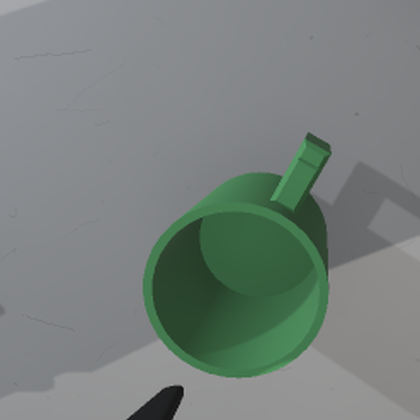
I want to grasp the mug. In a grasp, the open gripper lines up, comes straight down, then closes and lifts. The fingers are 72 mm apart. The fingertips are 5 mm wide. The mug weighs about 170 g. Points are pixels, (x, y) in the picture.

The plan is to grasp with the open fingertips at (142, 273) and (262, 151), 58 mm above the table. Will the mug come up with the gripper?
No.
